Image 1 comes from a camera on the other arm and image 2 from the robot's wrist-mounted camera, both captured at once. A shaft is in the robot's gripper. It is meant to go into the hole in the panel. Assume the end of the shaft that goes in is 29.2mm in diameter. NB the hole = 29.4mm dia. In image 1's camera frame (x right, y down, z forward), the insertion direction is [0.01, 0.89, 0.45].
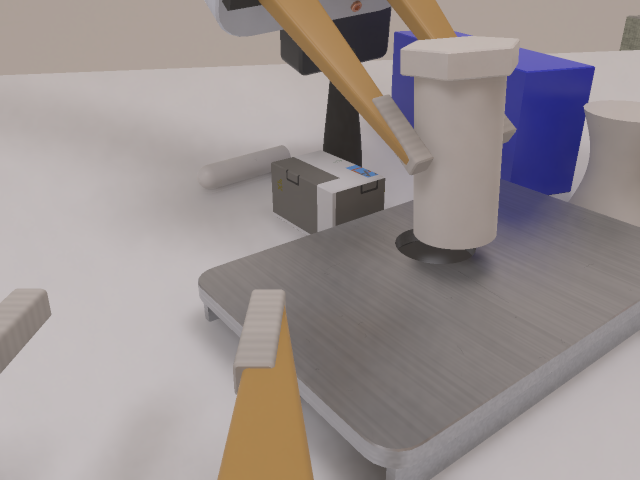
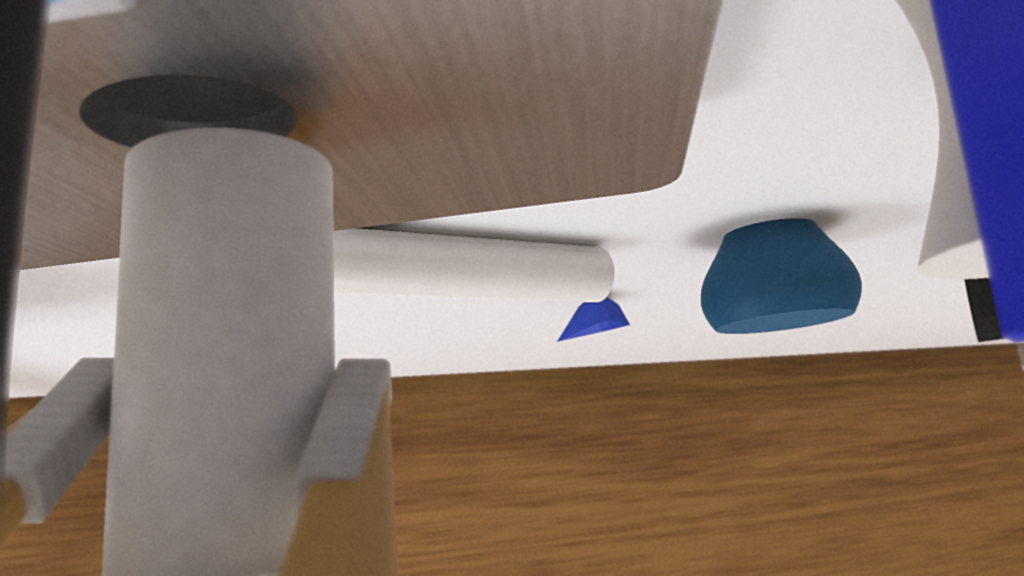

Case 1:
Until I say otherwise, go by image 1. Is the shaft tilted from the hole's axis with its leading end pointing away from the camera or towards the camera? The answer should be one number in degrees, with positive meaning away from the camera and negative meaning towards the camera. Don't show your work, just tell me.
-1

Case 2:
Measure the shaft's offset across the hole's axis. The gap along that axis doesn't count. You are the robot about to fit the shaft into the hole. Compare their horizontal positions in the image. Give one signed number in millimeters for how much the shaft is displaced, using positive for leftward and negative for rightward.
-6.4 mm

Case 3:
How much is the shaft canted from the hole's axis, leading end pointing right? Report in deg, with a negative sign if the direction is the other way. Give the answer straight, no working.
+4

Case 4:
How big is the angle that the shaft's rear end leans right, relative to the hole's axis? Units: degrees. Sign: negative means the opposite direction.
-4

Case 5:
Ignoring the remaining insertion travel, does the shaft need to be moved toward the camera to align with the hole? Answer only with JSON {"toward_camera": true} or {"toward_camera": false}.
{"toward_camera": false}

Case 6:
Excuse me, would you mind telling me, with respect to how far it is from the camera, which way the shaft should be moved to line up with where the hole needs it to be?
Farther from the camera

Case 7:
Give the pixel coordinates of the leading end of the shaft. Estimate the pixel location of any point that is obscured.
(454, 231)

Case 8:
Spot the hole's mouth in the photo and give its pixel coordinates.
(435, 244)

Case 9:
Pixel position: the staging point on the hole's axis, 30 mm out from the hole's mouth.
(442, 167)

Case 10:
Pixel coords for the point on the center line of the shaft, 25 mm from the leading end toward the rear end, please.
(456, 165)

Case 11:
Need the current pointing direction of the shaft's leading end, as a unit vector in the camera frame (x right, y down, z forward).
[0.06, 0.91, 0.42]

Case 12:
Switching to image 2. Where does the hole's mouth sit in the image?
(192, 119)

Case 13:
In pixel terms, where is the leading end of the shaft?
(232, 170)

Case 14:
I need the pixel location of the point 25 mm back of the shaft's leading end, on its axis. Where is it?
(228, 336)

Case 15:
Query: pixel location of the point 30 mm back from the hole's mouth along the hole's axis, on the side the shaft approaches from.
(196, 324)

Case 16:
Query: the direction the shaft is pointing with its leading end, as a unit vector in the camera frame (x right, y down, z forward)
[-0.06, -0.96, 0.27]

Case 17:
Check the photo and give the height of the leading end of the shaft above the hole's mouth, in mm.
6.4

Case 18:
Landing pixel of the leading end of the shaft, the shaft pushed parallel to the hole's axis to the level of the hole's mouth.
(230, 130)

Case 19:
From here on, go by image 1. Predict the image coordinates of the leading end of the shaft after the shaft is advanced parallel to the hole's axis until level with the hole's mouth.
(452, 247)
